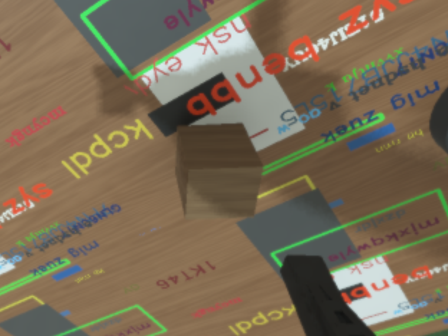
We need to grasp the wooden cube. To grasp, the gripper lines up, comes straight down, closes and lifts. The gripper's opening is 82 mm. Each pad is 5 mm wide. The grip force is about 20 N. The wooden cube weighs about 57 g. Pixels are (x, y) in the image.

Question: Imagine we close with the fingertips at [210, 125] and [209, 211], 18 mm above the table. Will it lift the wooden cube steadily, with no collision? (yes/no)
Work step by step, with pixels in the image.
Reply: Way in: clear.
The fingers overlap it by 28 mm from their tips.
Width at the pads: 46 mm
Once gripped, the pads press on it head-on.
Weight: about 57 g
Center of mass: [214, 170], 2 mm horizontally from the middle of where it's gripped
The pads can hold that.
Answer: yes
